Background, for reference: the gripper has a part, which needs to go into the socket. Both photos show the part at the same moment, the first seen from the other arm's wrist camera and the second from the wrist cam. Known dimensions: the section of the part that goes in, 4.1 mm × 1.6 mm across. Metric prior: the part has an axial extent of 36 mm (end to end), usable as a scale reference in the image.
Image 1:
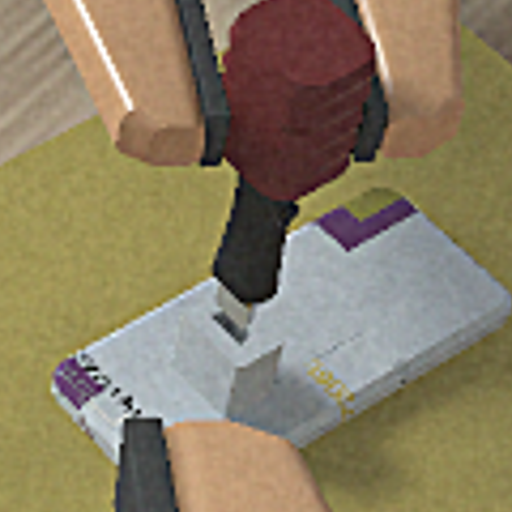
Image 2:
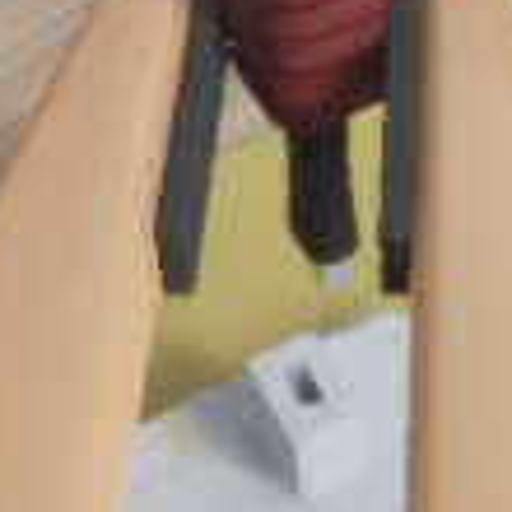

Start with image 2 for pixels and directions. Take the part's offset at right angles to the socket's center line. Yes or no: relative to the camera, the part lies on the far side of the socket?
Yes
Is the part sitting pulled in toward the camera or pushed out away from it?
Pushed out away from the camera, 4 mm.
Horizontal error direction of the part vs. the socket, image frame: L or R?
R
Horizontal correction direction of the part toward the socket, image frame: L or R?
L
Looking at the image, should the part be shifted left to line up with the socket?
Yes
